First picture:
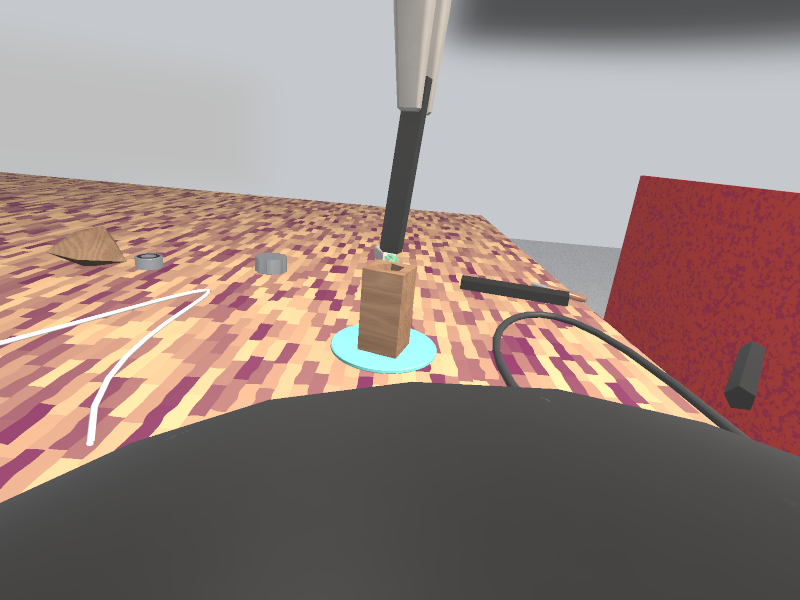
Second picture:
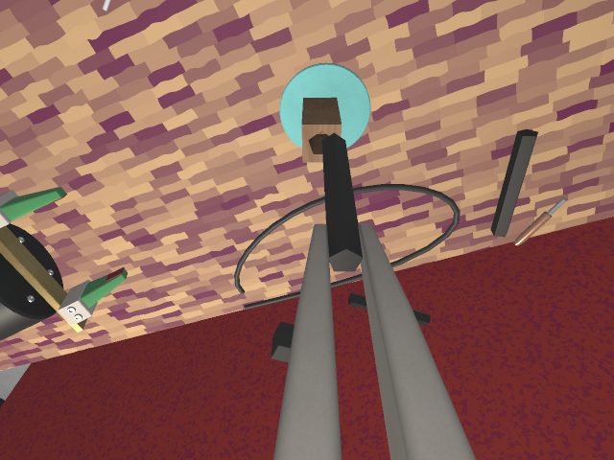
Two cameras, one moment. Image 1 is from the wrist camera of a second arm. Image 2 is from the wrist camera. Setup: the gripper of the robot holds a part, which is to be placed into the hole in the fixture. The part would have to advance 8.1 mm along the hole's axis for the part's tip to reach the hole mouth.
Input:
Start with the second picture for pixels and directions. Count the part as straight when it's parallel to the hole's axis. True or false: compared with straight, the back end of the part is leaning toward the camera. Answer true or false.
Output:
false

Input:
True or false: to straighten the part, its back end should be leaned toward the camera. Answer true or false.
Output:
true

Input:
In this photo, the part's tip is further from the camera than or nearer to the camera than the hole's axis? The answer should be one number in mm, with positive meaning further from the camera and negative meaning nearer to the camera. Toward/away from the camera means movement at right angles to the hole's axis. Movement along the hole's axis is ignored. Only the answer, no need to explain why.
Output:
-2.9

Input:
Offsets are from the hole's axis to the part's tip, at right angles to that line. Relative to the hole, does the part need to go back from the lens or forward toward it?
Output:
Back from the lens, 2.9 mm.

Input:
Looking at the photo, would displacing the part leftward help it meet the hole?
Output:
Yes

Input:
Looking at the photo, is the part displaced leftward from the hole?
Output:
No
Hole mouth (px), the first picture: (390, 267)
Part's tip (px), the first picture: (390, 250)
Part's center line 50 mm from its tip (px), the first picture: (404, 166)
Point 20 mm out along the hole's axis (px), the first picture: (393, 234)
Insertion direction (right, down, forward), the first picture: [-0.09, 0.94, 0.32]
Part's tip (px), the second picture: (333, 143)
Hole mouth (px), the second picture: (321, 144)
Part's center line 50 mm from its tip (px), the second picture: (338, 193)
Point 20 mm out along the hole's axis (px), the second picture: (322, 158)
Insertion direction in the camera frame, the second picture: [0.01, -0.61, 0.79]
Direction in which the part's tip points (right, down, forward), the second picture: [0.01, -0.68, 0.74]
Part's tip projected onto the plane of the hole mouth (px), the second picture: (332, 138)
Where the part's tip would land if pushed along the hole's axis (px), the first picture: (389, 263)

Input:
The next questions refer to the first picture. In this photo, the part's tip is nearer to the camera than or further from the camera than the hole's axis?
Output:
Further
